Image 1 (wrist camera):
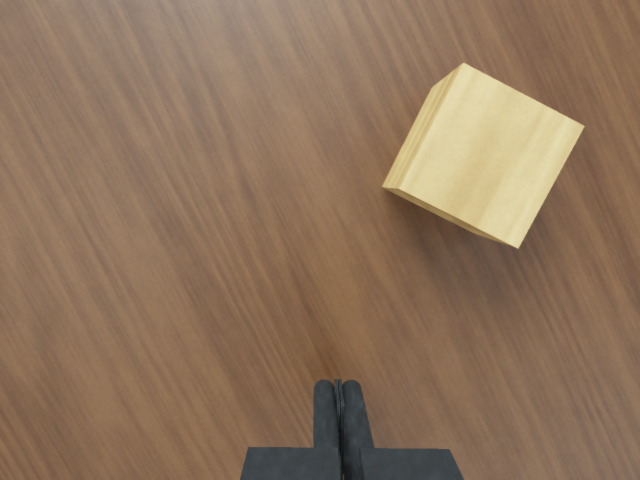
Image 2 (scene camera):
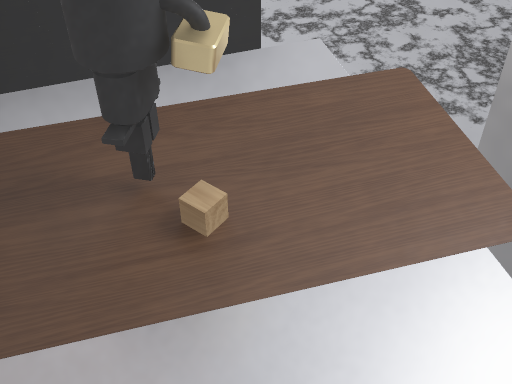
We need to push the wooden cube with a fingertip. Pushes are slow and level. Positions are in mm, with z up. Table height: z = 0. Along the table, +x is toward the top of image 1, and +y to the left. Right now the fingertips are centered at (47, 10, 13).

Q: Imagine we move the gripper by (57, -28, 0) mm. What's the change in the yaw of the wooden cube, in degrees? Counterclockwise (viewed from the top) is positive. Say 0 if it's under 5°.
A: 0

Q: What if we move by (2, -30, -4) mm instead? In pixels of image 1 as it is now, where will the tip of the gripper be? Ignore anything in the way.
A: (454, 399)

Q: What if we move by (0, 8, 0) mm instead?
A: (305, 413)
